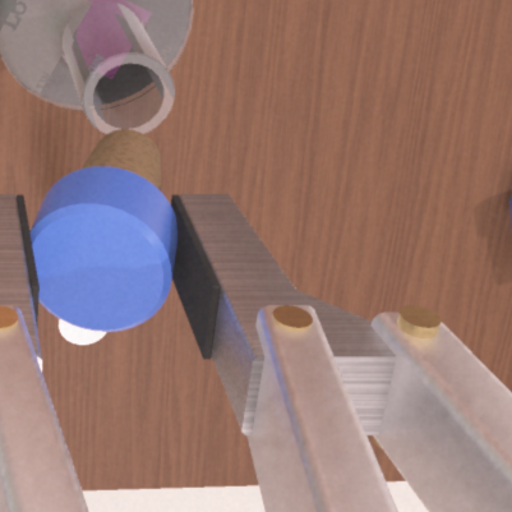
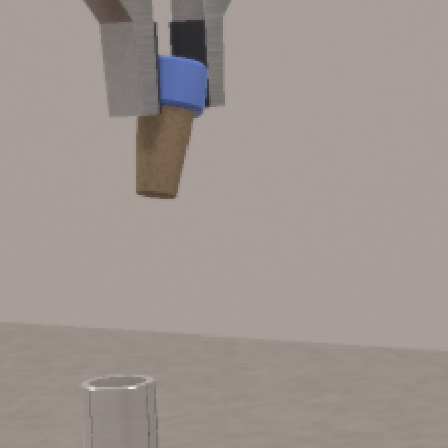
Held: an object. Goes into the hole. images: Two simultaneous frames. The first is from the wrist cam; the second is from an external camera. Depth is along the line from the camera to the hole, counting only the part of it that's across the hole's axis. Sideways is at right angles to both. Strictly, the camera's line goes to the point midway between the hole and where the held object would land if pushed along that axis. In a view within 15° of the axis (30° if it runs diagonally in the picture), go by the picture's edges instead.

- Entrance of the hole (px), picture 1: (128, 96)
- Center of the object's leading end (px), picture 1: (127, 159)
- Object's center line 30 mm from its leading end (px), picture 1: (102, 246)
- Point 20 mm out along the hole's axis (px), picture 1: (145, 134)
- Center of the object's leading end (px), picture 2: (156, 194)
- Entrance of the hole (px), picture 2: (117, 381)
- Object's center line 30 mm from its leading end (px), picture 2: (168, 89)
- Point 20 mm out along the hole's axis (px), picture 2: (113, 309)
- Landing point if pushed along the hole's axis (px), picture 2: (166, 376)
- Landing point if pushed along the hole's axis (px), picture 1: (86, 56)

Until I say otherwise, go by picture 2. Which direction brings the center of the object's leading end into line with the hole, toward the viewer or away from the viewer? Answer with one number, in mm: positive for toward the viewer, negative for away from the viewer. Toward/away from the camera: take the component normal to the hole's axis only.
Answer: +2.4

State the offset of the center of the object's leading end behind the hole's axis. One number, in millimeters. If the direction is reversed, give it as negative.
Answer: +2.4

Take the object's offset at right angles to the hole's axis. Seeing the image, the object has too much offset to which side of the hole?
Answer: The right

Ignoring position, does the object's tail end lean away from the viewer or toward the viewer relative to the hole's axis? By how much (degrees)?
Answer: Away, 14 degrees

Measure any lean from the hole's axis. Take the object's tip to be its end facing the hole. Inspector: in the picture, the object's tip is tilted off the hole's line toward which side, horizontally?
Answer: Left
